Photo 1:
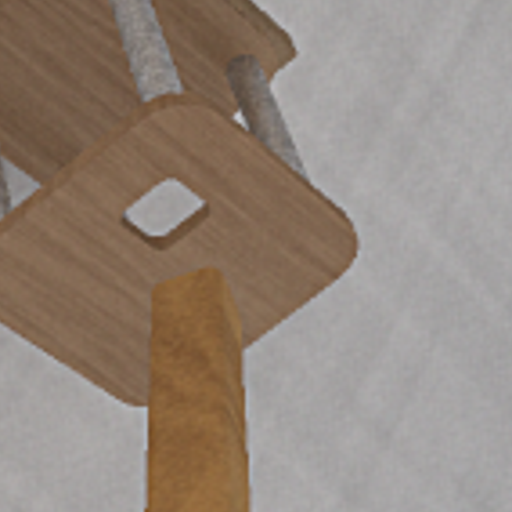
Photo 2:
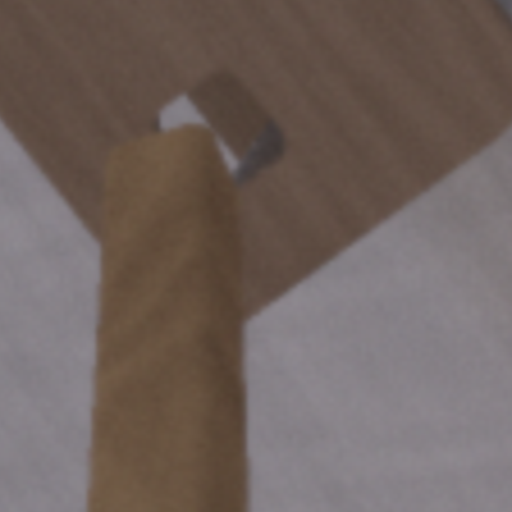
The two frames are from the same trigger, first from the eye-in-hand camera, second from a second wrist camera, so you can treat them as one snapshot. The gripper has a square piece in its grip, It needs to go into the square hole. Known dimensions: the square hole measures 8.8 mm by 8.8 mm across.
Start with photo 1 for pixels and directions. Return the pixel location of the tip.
(196, 304)
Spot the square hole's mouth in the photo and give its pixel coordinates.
(165, 215)
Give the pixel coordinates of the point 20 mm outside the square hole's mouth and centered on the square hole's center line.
(204, 336)
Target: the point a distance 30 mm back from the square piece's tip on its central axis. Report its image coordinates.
(198, 466)
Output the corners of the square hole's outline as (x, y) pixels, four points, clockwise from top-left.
(114, 219), (170, 174), (216, 211), (161, 254)
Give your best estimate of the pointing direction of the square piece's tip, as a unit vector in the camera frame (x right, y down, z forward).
[0.00, -0.39, 0.92]
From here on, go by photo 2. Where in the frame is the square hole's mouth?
(219, 136)
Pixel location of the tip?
(173, 178)
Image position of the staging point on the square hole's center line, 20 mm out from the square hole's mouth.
(160, 213)
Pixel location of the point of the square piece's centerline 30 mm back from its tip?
(170, 423)
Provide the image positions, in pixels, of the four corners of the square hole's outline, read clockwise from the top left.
(143, 124), (226, 61), (295, 148), (212, 210)
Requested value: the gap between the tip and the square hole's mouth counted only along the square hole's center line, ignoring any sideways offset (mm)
14.3 mm
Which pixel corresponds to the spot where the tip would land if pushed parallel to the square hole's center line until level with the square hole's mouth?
(214, 126)
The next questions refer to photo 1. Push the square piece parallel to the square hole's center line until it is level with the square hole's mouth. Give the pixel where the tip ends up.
(168, 220)
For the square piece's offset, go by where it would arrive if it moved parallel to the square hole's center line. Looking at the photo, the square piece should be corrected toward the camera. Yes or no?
Yes
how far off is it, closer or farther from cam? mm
farther, 0.9 mm
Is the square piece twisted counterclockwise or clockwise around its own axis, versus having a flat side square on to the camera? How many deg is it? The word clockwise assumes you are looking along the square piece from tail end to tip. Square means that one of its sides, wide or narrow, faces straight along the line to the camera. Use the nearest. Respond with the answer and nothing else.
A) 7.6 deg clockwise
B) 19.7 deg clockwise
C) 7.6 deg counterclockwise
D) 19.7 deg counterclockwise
D
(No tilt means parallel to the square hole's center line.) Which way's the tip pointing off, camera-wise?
Away from the camera.
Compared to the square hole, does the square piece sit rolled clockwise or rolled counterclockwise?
clockwise
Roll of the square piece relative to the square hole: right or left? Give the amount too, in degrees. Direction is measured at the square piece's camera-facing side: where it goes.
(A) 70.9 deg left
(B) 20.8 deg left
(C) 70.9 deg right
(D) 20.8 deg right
D
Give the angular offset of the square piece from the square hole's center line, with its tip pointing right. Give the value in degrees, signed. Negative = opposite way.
9.0
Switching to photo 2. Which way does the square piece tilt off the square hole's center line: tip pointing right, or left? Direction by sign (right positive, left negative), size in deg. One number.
-12.5
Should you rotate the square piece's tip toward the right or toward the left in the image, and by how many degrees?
Toward the right, 12.5°
